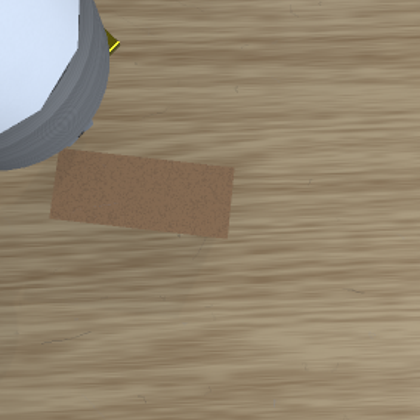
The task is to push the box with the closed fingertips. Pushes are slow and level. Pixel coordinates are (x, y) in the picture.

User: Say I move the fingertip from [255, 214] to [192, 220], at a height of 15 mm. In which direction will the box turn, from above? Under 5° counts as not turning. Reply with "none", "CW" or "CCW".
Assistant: CW
